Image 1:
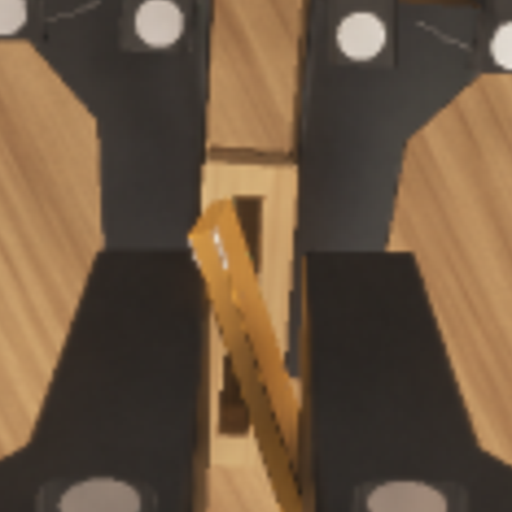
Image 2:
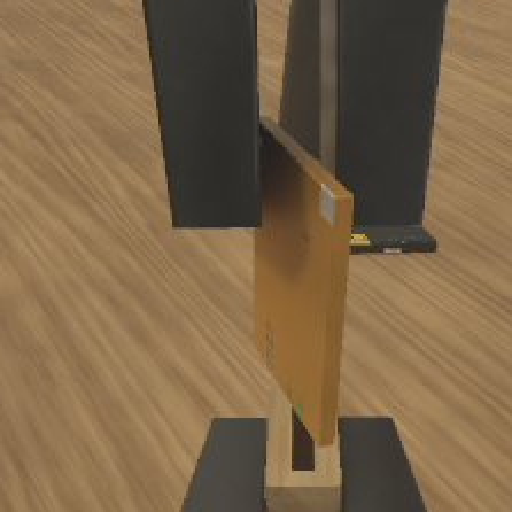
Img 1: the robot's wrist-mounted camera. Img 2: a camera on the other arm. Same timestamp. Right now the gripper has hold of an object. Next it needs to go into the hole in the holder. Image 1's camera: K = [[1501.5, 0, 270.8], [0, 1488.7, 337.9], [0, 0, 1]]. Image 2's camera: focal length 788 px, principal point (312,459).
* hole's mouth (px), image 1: (241,318)
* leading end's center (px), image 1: (257,314)
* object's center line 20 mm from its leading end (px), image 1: (252,351)
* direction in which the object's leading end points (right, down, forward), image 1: [0.01, -0.17, 0.98]
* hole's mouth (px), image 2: (302,410)
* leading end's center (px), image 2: (291,392)
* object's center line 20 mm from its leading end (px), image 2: (295,255)
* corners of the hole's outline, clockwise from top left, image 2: (292,361), (311,361), (314,469), (291,469)
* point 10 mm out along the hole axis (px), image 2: (301,349)
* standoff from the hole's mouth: 4.0 mm
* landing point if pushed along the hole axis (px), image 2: (291,416)
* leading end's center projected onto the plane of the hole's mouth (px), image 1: (256,307)
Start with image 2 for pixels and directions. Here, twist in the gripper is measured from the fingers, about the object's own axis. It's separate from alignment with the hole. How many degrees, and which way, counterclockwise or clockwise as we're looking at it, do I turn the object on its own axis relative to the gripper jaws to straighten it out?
18 degrees clockwise
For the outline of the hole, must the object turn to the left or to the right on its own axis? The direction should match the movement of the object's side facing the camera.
left
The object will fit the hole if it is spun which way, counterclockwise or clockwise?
clockwise
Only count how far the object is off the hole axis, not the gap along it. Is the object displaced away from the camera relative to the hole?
No
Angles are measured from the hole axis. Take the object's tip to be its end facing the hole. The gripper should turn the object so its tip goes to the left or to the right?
So the tip goes to the right.
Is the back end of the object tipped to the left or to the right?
right
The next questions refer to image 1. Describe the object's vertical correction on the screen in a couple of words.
Move it down
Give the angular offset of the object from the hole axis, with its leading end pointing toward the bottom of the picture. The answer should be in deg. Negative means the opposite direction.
+1
